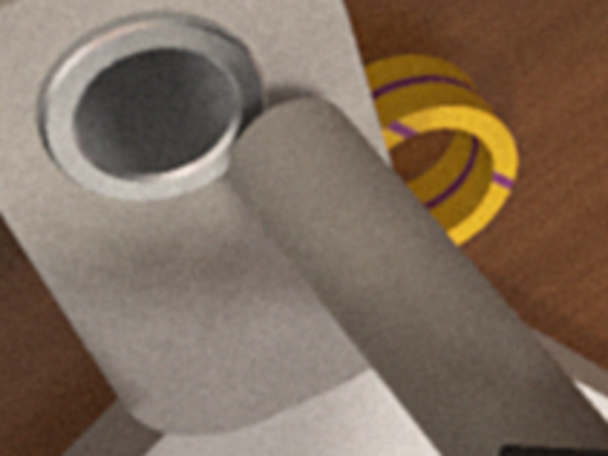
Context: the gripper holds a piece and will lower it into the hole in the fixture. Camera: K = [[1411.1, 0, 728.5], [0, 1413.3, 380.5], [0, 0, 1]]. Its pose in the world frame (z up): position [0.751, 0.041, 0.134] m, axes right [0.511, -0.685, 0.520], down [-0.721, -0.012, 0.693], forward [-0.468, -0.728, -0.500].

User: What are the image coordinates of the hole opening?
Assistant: (159, 117)

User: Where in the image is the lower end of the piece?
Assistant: (290, 153)

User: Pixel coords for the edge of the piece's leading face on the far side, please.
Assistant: (310, 192)

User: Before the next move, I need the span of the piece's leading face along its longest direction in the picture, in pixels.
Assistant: 134 px

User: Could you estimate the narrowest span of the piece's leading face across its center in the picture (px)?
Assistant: 91 px

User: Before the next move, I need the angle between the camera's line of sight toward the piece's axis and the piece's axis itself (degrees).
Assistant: 49 degrees

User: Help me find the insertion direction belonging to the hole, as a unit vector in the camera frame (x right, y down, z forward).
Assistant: [-0.52, -0.69, 0.50]

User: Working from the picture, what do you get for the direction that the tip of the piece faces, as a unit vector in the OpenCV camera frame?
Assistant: [-0.62, -0.68, 0.39]

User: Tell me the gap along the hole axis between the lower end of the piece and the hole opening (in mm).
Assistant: 3.7 mm

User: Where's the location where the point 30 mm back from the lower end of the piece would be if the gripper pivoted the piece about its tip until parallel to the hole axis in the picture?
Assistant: (422, 374)

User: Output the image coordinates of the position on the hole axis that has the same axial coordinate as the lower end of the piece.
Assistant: (173, 142)

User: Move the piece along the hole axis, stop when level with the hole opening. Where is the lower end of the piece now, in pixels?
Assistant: (276, 128)

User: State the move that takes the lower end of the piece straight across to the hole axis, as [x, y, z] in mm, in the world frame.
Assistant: [-0.7, 11.1, 0.0]

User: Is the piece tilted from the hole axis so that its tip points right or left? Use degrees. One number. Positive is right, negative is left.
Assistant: -7

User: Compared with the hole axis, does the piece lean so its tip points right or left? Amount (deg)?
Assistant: Left, 7 degrees

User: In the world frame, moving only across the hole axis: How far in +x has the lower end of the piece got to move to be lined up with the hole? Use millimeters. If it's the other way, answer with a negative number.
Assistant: -0.7

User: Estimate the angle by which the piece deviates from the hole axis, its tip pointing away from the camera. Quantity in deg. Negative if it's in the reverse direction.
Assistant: -5

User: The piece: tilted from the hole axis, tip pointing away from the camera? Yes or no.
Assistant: No

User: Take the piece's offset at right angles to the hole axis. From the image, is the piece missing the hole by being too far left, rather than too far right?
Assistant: No

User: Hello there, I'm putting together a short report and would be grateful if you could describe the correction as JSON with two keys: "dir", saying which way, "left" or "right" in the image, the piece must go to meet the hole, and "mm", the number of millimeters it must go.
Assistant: {"dir": "left", "mm": 8.6}

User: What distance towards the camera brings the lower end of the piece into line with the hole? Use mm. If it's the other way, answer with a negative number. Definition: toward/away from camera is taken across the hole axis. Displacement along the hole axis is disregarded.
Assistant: 7.0

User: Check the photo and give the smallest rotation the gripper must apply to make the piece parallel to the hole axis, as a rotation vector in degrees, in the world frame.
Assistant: [-9, -1, 0]
